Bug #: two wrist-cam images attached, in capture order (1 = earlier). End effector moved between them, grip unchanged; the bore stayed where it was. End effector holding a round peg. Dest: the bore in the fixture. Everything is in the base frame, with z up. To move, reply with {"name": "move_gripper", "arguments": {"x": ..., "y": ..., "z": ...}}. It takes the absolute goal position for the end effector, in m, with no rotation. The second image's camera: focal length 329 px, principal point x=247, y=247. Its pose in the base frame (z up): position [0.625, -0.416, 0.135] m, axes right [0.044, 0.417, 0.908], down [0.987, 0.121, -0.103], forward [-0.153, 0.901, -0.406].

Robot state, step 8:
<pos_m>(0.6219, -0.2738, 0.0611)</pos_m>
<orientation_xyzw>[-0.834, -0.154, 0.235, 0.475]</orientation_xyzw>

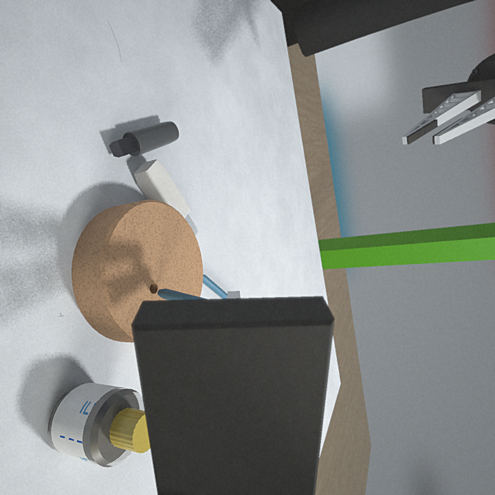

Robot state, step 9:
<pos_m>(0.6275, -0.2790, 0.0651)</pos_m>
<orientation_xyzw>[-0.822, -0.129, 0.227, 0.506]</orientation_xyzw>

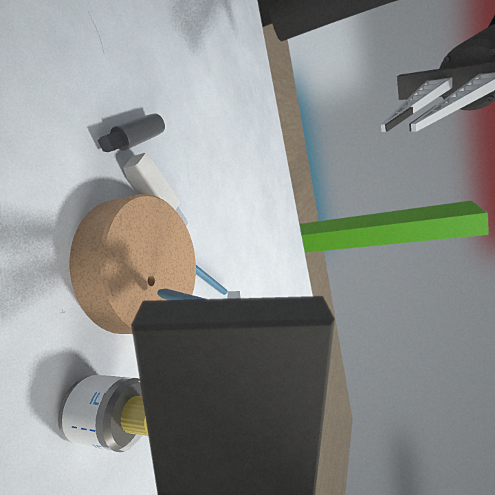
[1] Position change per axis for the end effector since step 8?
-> (0.0056, -0.0052, 0.0040)
